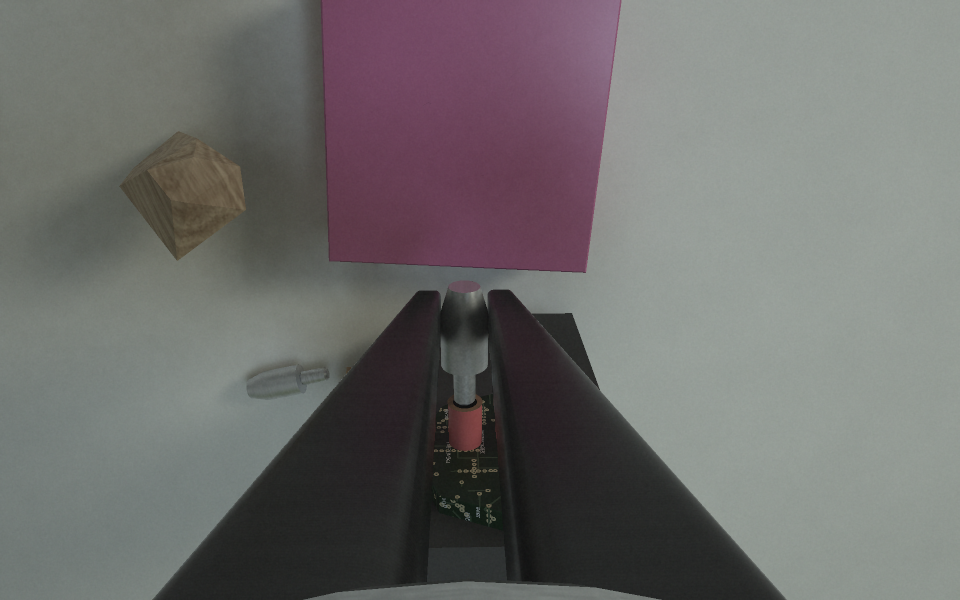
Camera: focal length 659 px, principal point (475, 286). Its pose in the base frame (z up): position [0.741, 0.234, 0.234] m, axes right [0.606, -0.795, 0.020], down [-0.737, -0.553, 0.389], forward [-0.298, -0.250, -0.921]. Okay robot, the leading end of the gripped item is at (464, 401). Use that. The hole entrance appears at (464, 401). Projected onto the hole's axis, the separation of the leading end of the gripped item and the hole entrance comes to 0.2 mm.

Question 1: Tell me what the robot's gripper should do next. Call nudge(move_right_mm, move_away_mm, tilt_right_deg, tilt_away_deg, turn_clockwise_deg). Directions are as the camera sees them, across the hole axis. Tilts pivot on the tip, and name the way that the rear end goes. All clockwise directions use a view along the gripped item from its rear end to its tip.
nudge(0.1, 0.0, 0, 0, 0)

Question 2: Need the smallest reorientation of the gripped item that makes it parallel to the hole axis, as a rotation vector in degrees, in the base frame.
[0, 0, 0]

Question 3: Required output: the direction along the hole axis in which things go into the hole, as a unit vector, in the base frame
[-0.79, -0.61, 0.00]

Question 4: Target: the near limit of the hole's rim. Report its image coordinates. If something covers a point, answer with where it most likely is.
(465, 408)

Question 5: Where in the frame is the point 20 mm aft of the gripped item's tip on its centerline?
(464, 331)

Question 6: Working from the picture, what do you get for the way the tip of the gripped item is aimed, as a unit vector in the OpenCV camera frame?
[0.00, 0.92, 0.39]

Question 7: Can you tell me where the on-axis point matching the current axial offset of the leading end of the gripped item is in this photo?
(464, 401)

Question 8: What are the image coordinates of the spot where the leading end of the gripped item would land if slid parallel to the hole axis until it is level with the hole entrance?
(464, 401)
